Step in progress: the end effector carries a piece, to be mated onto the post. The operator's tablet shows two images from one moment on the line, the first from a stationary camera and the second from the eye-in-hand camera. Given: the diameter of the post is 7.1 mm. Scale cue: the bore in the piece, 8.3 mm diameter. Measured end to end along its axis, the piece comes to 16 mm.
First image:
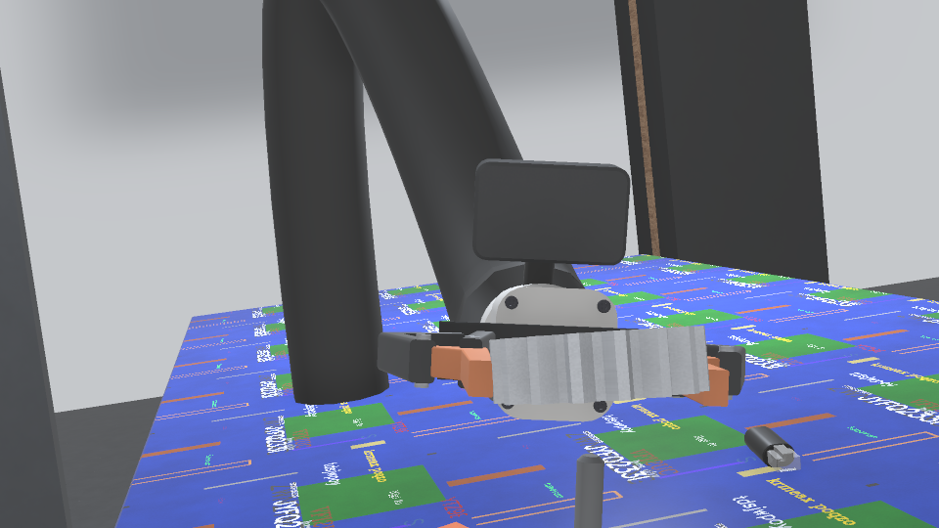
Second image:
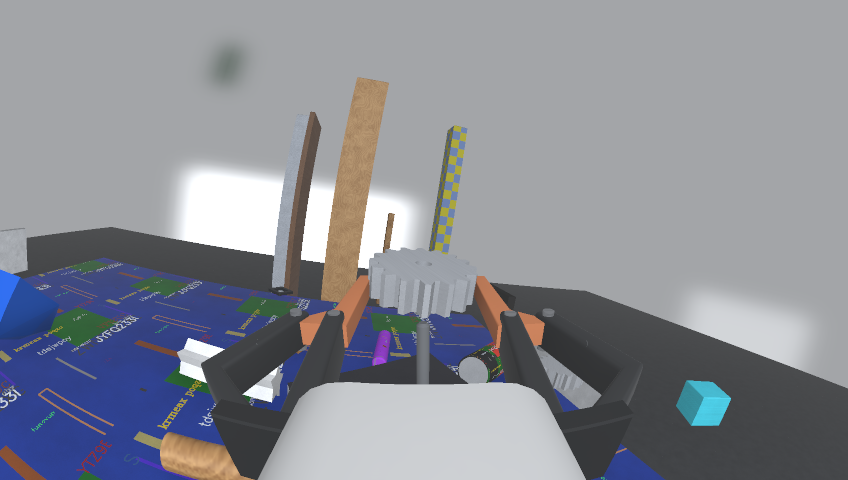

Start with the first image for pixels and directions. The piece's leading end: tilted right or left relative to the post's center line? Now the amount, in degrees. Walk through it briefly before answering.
Leading end at (600, 396)
10 mm back along its center line: (597, 356)
If it were straight, that would be at (602, 357)
The difference has a component of 4.6 px left
At about 3.94 px/mm, that's 4.6 / 3.94 = 1.2 mm
Its back end leans asin(1.2 / 10) = 7° that way, so its leading end points right
Answer: right, 7 deg

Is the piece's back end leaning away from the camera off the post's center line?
yes

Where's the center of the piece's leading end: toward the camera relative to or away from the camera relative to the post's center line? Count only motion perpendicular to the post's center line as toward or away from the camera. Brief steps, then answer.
The first image: leading end at (600, 396), post at (590, 455)
The second image: leading end at (420, 292), post at (423, 322)
Let g be the gap along the axis, d the offset away from the first image's camera, and s the offset to the right in the first image
s ≈ 1.8 mm
In the first image it looks 15.0 mm out along the axis: 0.98 g + 0.19 d = 15.0
In the second image it looks 15.7 mm out along the axis: 0.91 g - 0.4 d + 0.05 s = 15.7
Solving: g = 15.9 mm, d = -2.9 mm
Answer: toward
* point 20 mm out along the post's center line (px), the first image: (594, 378)
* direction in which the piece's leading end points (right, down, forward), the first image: [0.07, 0.99, -0.09]
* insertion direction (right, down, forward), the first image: [-0.04, 1.00, 0.01]
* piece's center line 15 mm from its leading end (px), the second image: (423, 265)
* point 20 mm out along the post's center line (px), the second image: (423, 286)
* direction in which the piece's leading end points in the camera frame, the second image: [-0.11, 0.96, 0.25]
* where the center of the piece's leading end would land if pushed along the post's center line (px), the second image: (420, 320)
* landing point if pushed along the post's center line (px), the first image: (597, 457)

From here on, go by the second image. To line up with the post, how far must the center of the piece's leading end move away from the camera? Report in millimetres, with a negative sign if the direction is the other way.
-3.0

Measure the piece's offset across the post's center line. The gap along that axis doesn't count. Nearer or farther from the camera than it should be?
farther
